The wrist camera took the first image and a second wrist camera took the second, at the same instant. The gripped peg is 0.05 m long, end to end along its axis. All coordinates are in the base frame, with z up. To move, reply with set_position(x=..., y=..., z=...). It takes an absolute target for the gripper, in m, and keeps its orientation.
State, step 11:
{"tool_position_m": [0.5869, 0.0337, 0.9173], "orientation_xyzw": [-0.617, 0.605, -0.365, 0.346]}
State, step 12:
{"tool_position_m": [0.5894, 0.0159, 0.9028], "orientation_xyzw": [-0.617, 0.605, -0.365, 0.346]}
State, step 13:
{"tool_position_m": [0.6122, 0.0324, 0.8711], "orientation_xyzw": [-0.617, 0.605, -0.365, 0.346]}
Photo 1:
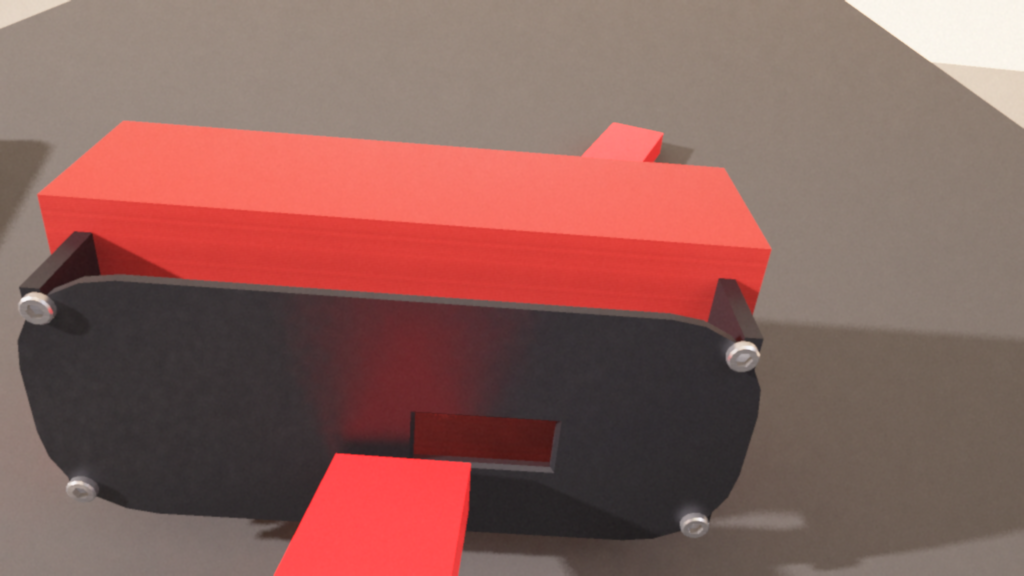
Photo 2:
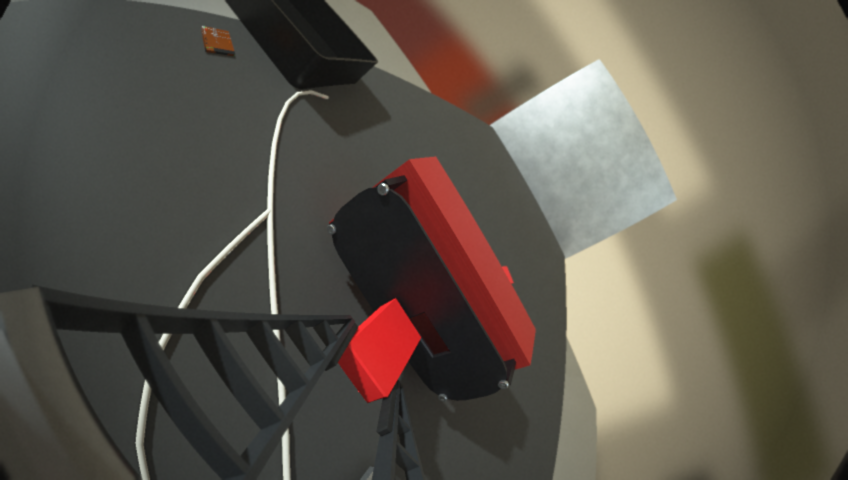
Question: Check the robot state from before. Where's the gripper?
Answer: [0.6122, 0.0324, 0.8711]

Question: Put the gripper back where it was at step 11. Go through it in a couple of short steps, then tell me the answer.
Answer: Now at [0.6122, 0.0324, 0.8711]
Move by [-0.0253, 0.0013, 0.0462]
x: 0.6122 - 0.0253 = 0.5869
y: 0.0324 + 0.0013 = 0.0337
z: 0.8711 + 0.0462 = 0.9173
Answer: set_position(x=0.5869, y=0.0337, z=0.9173)

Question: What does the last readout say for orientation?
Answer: [-0.617, 0.605, -0.365, 0.346]
